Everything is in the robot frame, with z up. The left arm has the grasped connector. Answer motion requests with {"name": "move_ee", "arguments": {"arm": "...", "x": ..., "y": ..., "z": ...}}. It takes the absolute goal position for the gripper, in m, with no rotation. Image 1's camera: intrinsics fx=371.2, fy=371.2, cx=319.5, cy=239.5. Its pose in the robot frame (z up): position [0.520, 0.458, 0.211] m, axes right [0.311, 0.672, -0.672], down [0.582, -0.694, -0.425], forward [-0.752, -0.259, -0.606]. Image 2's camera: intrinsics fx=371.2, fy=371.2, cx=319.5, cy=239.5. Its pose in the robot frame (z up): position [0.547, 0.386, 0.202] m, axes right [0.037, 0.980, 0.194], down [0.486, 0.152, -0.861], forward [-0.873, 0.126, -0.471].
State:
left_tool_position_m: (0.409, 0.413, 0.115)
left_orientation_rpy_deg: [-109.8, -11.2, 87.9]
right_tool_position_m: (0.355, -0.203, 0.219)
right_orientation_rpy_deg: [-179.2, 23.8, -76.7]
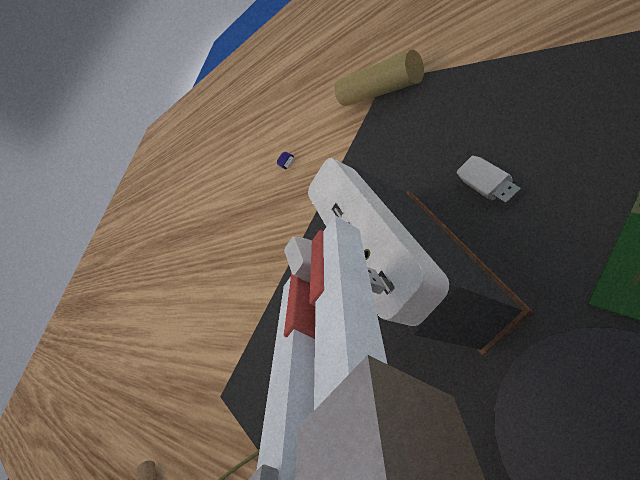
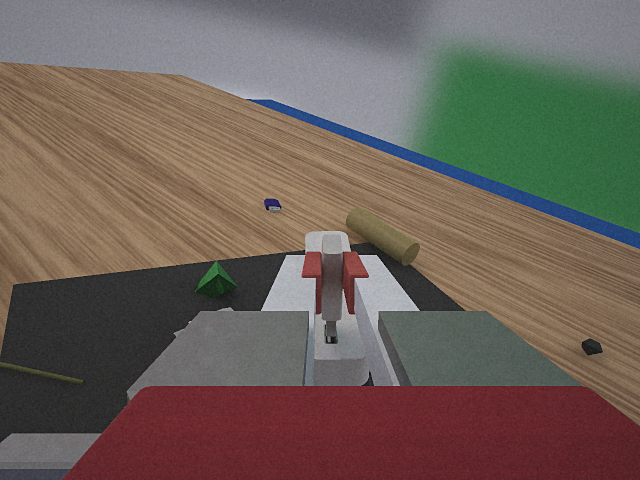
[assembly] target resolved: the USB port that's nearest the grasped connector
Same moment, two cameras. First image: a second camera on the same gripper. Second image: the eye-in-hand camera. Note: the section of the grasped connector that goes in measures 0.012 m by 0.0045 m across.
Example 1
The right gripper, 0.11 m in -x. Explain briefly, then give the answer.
Now at (0.355, -0.203, 0.219)
Move by (-0.110, 0.000, 0.000)
x: 0.355 - 0.110 = 0.245
y: -0.203 + 0.000 = -0.203
z: 0.219 + 0.000 = 0.219
=> {"name": "move_ee", "arguments": {"arm": "right", "x": 0.245, "y": -0.203, "z": 0.219}}
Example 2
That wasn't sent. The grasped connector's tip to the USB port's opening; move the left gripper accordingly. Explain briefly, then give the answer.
Now at (0.409, 0.413, 0.115)
Move by (-0.001, 0.001, -0.005)
x: 0.409 - 0.001 = 0.408
y: 0.413 + 0.001 = 0.414
z: 0.115 - 0.005 = 0.110
=> {"name": "move_ee", "arguments": {"arm": "left", "x": 0.408, "y": 0.414, "z": 0.110}}
